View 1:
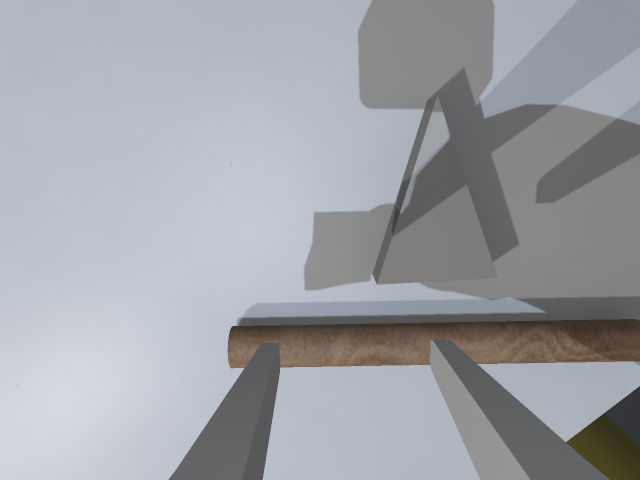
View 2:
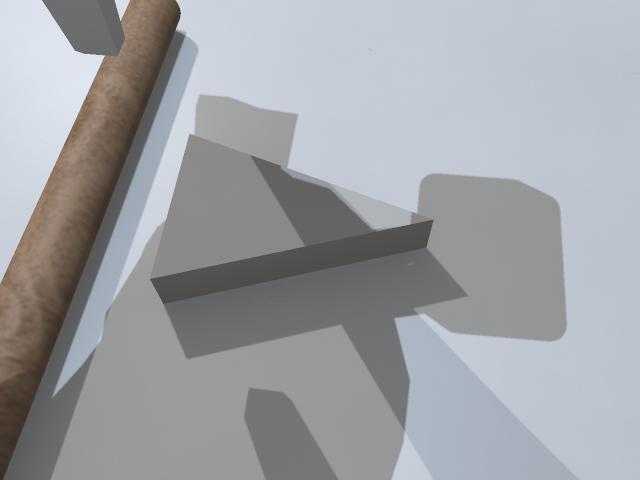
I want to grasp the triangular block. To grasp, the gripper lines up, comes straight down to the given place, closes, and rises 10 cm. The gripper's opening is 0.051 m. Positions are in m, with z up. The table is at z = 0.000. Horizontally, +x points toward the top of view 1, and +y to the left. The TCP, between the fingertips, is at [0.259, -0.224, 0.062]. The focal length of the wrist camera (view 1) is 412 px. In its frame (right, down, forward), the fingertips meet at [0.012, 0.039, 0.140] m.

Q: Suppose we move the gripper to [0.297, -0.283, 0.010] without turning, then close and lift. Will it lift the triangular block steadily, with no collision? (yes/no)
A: no
